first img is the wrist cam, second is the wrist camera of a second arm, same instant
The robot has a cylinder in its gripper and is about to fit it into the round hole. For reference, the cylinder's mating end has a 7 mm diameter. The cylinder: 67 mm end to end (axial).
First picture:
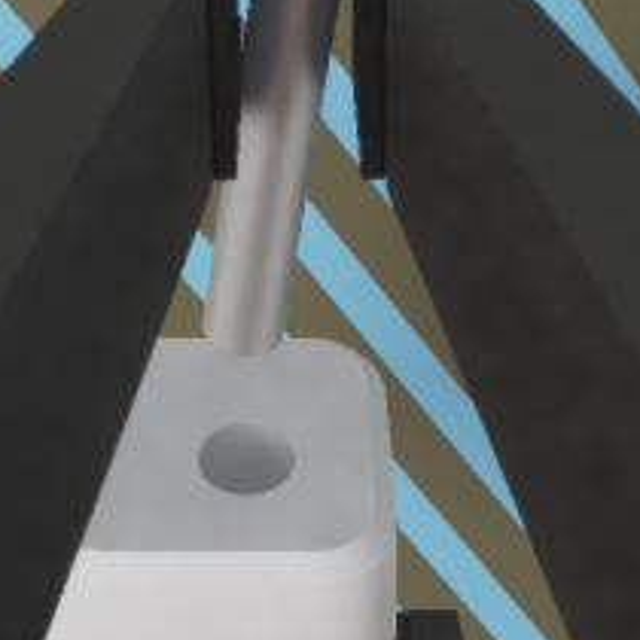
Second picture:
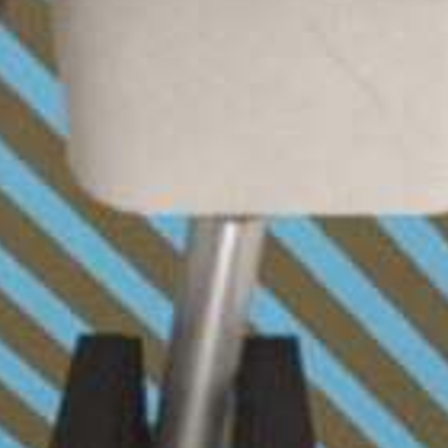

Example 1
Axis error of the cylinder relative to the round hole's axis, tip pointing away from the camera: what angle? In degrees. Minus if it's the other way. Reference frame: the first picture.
+1
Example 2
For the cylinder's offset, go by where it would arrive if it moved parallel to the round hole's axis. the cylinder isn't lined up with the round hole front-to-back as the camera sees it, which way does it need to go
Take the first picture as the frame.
forward, toward the camera
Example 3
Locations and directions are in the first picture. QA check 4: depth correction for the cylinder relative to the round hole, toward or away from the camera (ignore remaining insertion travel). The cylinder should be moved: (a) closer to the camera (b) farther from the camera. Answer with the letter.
a
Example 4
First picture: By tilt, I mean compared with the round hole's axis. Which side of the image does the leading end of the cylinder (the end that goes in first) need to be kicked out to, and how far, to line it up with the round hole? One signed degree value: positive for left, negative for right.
-9°
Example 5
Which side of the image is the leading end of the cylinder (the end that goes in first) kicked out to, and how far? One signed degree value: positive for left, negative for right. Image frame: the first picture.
9°
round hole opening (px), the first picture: [246, 457]
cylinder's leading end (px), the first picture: [242, 328]
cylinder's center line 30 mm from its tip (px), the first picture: [290, 24]
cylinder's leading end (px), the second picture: [233, 192]
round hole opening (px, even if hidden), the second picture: [228, 113]
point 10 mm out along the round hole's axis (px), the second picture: [231, 195]
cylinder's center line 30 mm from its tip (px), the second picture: [193, 401]
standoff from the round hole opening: 12.2 mm
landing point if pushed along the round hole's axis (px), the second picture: [229, 93]
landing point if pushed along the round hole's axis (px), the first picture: [246, 438]
